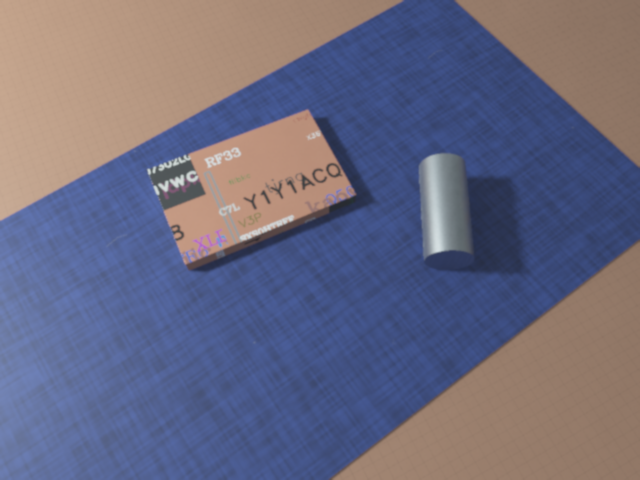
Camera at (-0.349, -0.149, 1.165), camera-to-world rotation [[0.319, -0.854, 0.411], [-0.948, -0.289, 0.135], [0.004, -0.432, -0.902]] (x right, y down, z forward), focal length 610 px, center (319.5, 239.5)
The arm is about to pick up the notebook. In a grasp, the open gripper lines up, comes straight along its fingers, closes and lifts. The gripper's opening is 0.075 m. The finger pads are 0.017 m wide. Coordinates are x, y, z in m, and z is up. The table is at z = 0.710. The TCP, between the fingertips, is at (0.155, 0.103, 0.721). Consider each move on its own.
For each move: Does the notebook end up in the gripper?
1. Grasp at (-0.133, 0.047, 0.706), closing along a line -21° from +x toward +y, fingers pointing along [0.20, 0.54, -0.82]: No.
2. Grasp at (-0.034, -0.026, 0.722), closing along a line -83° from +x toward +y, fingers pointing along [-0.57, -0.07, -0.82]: No.
